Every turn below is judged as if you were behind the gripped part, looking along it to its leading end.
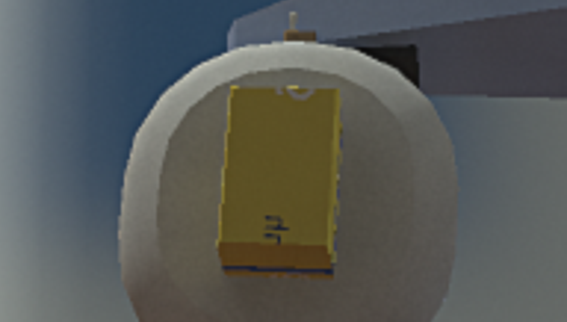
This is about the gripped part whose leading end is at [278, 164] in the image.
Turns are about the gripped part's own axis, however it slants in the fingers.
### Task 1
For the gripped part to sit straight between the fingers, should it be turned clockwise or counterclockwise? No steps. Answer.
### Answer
clockwise
